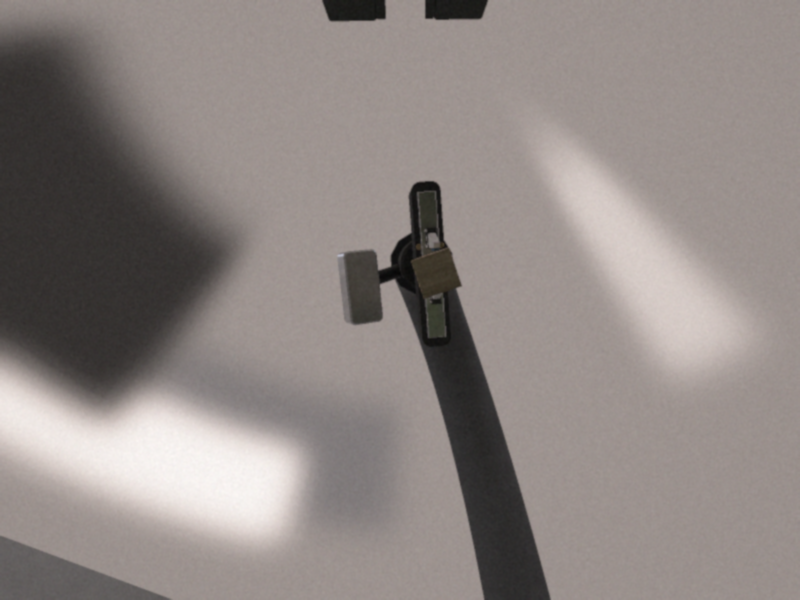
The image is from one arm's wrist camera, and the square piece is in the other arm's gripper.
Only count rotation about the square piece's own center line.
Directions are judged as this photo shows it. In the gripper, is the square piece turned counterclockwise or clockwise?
counterclockwise
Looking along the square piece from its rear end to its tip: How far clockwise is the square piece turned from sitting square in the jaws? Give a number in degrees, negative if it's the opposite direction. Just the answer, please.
14
